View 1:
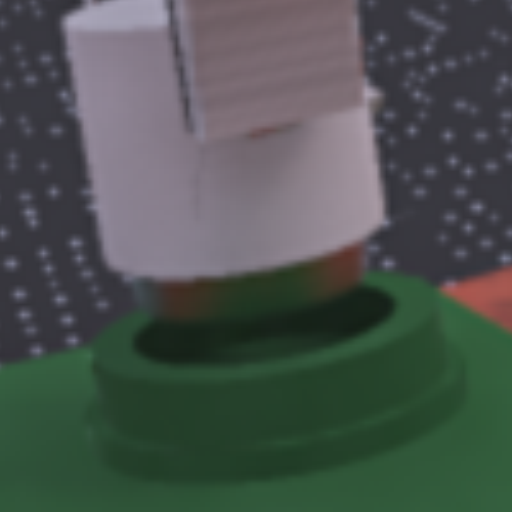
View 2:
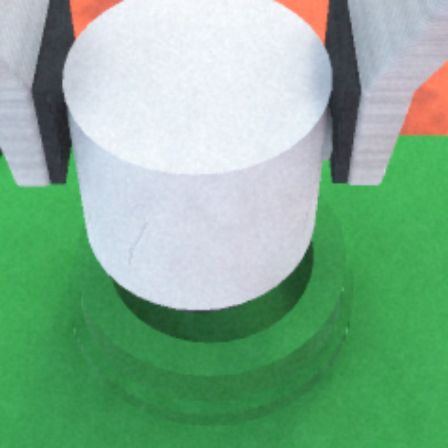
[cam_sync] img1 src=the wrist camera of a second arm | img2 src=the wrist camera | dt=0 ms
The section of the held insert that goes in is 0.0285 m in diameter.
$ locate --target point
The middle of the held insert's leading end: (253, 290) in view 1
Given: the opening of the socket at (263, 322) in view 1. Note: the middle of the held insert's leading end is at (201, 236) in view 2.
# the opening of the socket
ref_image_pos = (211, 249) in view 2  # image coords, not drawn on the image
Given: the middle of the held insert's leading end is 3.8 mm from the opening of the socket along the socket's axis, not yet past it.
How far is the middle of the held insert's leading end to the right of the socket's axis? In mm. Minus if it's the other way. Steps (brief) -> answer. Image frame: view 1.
Leading end at (253, 290), socket at (263, 322)
Gap along the axis ≈ 3.8 mm
Pushed straight in, it lands at (258, 320)
Its miss has a component of 4.9 px to the left
Scale that way ≈ 8.25 px/mm
Offset = 4.9 / 8.25 = 0.6 mm
So: -0.6
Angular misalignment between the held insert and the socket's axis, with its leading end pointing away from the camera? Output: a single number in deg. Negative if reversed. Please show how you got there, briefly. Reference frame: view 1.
If it were straight, the held insert would be seen about 75° from end-on
It's seen about 74° from end-on
Its tail end leans 75 - 74 = 1° nearer to the camera, so its leading end points further from the camera
So: 1
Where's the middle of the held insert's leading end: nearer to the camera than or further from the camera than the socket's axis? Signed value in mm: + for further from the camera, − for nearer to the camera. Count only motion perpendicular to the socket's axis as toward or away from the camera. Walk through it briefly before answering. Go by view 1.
View 1: leading end at (253, 290), socket at (263, 322)
View 2: leading end at (201, 236), socket at (211, 249)
Let g be the gap along the axis, d the offset away from view 1's camera, and s the offset to the right in view 1
s ≈ -0.6 mm
In view 1 it looks 4.1 mm out along the axis: 0.96 g + 0.28 d = 4.1
In view 2 it looks -1.5 mm across the axis (right is positive): -0.96 d + 0.28 s = -1.5
Solving: g = 3.9 mm, d = 1.4 mm
So: 1.4
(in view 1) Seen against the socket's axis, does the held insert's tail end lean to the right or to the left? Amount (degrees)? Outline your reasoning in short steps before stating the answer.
Leading end at (253, 290)
10 mm back along its center line: (240, 210)
If it were straight, that would be at (240, 210)
The difference has a component of 0.0 px to the left
At about 8.33 px/mm, that's 0.0 / 8.33 = 0.0 mm
Its tail end leans asin(0.0 / 10) = 0° that way
So: 0°
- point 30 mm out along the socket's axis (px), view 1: (225, 81)
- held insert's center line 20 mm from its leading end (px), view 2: (199, 152)
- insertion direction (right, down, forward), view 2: [-0.01, 0.71, 0.71]
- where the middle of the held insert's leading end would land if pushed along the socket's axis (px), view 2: (201, 250)
